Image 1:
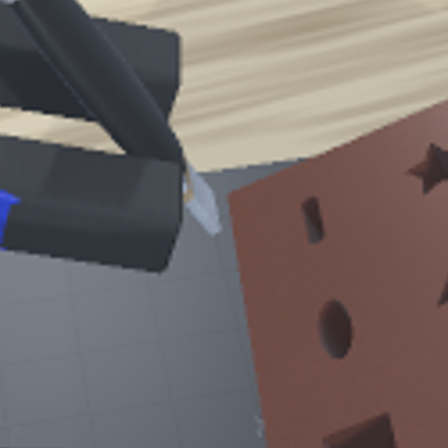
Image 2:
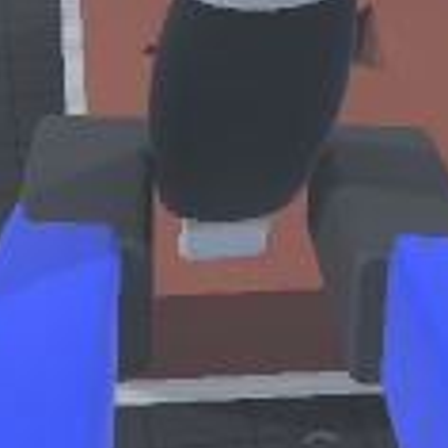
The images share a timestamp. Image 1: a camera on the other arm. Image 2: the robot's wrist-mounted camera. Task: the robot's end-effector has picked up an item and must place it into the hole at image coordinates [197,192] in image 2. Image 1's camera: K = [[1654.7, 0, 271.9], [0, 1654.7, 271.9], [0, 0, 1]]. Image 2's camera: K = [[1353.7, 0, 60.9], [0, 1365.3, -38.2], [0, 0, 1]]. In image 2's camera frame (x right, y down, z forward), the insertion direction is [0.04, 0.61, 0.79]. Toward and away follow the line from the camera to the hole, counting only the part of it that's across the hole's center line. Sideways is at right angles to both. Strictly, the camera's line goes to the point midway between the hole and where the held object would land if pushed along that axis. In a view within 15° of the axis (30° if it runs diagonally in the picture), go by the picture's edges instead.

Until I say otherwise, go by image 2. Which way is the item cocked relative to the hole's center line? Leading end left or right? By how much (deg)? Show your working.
Leading end at (221, 248)
30 mm back along its center line: (252, 62)
If it were straight, that would be at (245, 45)
The difference has a component of 8.2 px right
At about 15.44 px/mm, that's 8.2 / 15.44 = 0.5 mm
Its rear end leans asin(0.5 / 30) = 1° that way, so its leading end points left
Final answer: Left, 1°
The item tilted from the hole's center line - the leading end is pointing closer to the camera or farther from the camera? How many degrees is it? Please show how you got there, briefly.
If it were straight, the item would be seen about 26° from end-on
It's seen about 24° from end-on
Its rear end leans 26 - 24 = 2° closer to the camera, so its leading end points farther from the camera
Final answer: Farther, 2°
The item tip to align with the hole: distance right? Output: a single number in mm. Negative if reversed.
-2.5
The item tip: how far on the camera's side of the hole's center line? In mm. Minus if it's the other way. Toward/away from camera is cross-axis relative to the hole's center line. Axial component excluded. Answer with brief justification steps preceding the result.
Image 2: leading end at (221, 248), hole at (197, 192)
Image 1: leading end at (211, 213), hole at (312, 219)
Let g be the gap along the axis, d the offset away from image 2's camera, and s the offset to the right in image 2
s ≈ 2.5 mm
In image 2 it looks -4.4 mm out along the axis: 0.47 g + 0.88 d - 0.02 s = -4.4
In image 1 it looks 6.8 mm out along the axis: 0.73 g - 0.3 d - 0.61 s = 6.8
Solving: g = 7.7 mm, d = -9.0 mm
Final answer: 9.0
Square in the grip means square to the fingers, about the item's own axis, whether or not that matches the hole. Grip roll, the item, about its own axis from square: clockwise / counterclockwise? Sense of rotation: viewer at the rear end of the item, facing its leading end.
Counterclockwise
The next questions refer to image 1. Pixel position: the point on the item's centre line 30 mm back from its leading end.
(68, 37)
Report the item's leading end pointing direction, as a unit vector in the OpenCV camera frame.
[0.45, 0.57, 0.69]
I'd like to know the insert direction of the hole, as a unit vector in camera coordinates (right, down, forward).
[0.42, 0.59, 0.69]
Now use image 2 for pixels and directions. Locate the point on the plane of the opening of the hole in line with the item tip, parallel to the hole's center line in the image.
(216, 287)
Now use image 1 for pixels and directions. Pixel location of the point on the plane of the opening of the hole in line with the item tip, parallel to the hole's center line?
(240, 254)
